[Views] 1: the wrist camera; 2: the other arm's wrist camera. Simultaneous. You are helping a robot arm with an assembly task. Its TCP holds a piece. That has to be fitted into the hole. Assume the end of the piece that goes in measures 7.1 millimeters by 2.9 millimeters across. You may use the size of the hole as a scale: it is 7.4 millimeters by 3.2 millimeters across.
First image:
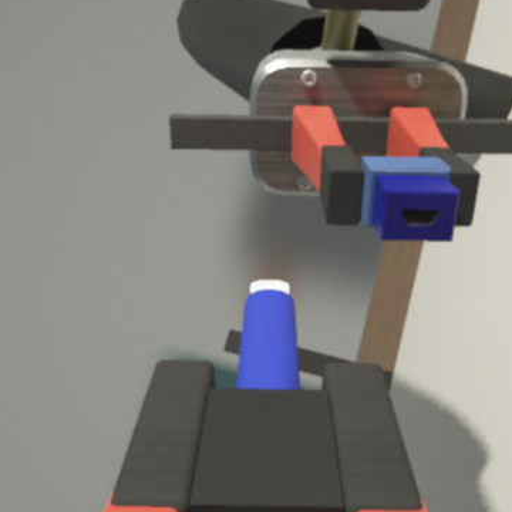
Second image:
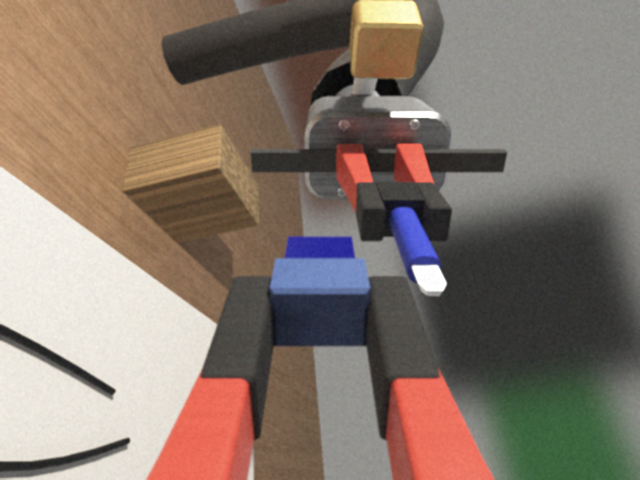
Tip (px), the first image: (270, 284)
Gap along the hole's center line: 0.39 cm

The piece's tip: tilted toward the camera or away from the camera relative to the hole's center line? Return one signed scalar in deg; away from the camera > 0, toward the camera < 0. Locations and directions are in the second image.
0
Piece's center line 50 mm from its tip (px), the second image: (400, 214)
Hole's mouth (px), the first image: (419, 217)
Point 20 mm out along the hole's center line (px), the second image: (319, 219)
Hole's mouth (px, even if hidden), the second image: (319, 255)
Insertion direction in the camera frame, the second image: [0.00, 0.45, -0.89]
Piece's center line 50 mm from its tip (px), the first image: (267, 454)

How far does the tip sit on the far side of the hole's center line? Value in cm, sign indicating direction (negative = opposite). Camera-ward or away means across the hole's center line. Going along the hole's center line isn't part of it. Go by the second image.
2.00

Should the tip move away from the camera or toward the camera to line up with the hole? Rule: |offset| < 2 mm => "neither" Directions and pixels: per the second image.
Toward
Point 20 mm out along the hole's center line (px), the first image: (446, 255)
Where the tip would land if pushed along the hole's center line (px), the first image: (270, 276)
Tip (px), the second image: (434, 293)
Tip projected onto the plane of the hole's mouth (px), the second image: (438, 302)

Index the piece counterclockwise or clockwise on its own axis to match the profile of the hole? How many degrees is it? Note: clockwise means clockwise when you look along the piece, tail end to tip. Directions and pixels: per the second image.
0°
